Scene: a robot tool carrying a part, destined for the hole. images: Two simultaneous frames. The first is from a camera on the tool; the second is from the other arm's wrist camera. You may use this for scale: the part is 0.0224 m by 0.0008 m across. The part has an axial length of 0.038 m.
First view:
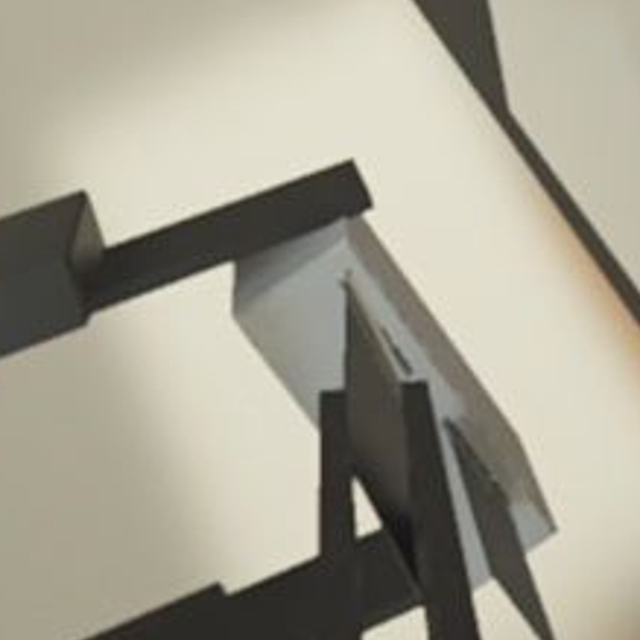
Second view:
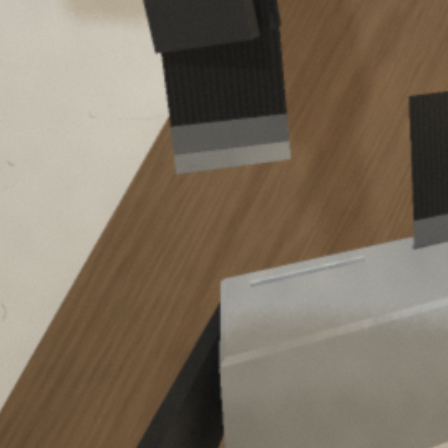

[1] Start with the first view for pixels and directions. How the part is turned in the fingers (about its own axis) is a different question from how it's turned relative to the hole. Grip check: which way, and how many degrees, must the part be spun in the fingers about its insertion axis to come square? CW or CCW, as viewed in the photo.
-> CW 21°
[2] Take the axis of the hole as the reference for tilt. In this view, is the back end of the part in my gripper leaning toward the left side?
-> Yes
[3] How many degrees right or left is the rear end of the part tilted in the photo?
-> 7° left.
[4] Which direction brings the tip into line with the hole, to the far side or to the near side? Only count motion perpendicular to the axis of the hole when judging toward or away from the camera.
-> far side
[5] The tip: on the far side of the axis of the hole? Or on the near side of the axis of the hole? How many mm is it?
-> 14 mm to the near side
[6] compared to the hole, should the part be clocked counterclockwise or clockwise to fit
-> counterclockwise
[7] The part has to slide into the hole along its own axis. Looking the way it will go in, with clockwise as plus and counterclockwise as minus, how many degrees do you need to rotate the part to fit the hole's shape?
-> -8°
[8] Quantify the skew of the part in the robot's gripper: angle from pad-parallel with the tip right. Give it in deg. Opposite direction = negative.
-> 3
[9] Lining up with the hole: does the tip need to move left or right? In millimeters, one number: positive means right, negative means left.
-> 0
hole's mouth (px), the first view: (378, 327)
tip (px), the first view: (378, 329)
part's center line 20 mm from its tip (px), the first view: (381, 420)
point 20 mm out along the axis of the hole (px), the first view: (394, 399)
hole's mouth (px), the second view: (309, 270)
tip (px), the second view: (234, 165)
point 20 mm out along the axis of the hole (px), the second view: (304, 177)
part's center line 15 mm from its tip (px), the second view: (227, 96)
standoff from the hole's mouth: 23 mm
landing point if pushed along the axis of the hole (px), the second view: (241, 272)
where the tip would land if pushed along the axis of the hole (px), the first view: (361, 256)
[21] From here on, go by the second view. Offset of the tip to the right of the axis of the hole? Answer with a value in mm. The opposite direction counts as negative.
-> -14
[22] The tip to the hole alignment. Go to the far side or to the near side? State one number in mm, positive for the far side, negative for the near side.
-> -4
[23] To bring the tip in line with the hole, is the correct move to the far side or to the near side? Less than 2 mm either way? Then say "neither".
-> near side
